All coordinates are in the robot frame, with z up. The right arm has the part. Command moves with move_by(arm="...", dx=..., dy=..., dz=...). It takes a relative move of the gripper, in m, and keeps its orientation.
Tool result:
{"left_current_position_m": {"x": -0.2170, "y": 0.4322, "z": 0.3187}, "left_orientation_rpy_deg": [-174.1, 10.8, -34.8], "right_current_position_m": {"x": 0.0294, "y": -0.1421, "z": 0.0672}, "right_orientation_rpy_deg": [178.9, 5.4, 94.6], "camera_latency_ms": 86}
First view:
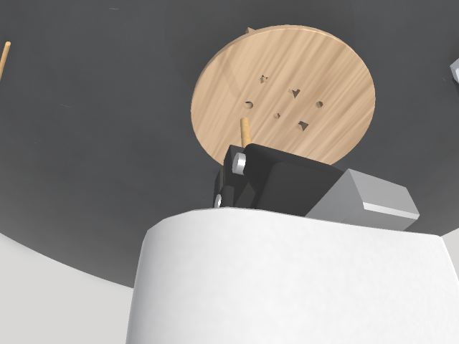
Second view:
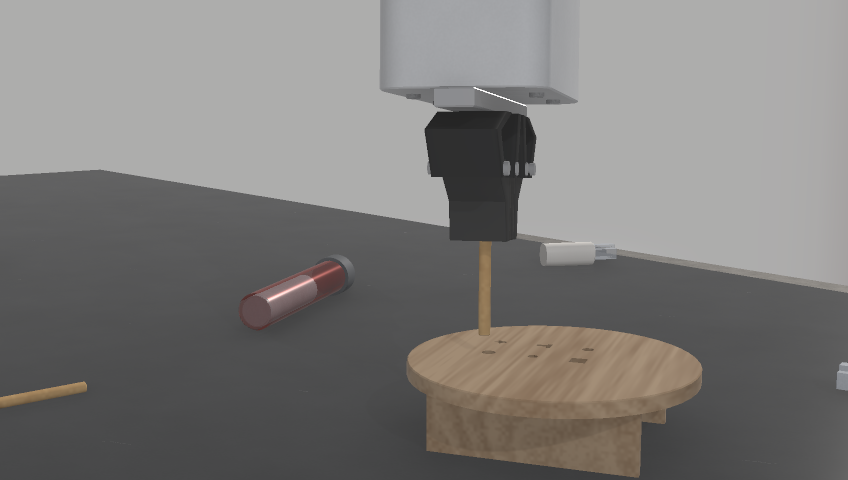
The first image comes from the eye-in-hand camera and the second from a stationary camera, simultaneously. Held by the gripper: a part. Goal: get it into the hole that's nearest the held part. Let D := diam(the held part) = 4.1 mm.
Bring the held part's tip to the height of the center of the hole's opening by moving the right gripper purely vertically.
move_by(arm="right", dx=0.0000, dy=0.0000, dz=-0.0071)
